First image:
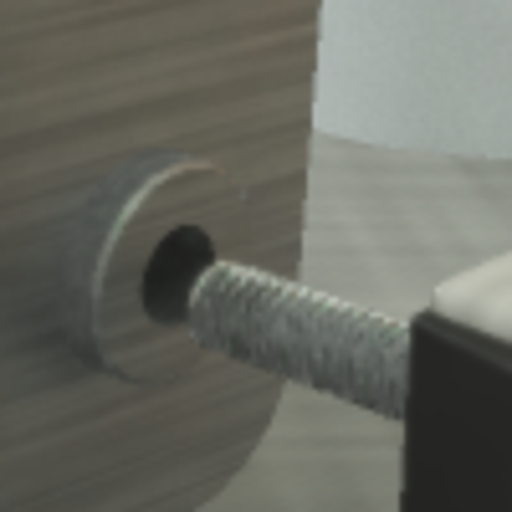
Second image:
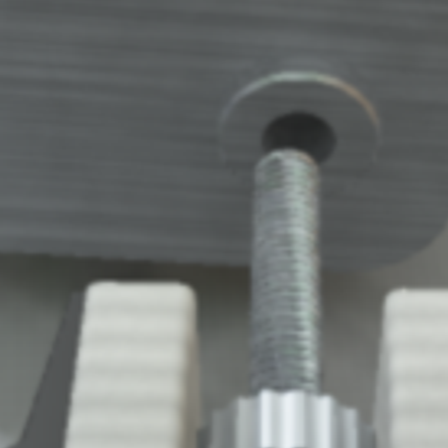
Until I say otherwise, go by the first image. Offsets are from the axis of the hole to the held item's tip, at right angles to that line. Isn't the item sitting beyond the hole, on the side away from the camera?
No

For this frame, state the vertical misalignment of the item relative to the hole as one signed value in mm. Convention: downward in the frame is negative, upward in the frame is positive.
-0.8 mm

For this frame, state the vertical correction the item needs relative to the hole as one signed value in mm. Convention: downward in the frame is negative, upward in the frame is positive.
+0.8 mm
